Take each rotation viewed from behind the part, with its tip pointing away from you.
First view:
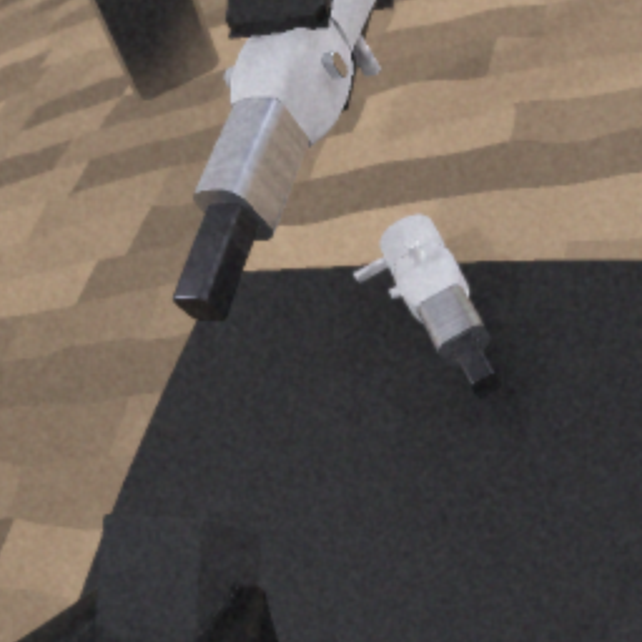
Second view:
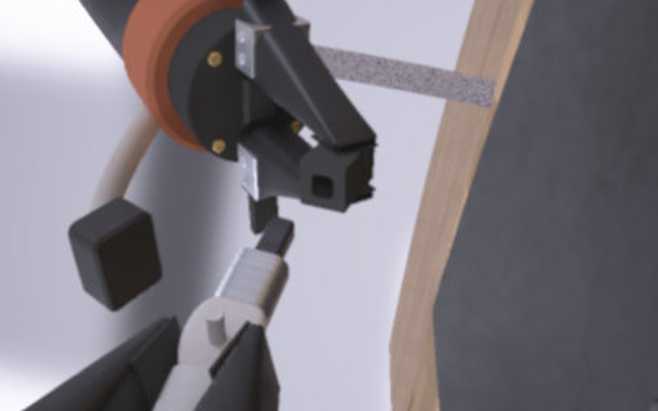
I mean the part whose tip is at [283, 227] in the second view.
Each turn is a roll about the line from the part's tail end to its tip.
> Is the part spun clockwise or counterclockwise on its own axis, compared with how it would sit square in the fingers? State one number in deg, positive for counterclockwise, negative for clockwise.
-18
